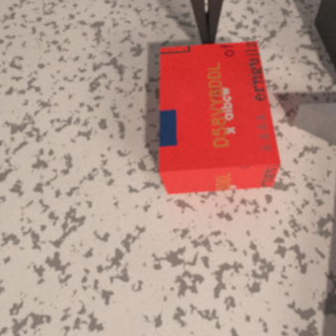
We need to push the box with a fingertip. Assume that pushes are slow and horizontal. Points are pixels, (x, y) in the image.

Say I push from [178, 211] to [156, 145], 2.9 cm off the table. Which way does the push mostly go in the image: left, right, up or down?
up

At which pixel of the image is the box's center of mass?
[214, 114]

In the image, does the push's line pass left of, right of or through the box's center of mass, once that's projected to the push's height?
Left of it

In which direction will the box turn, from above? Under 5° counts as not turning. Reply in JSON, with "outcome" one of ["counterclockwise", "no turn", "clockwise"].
{"outcome": "clockwise"}
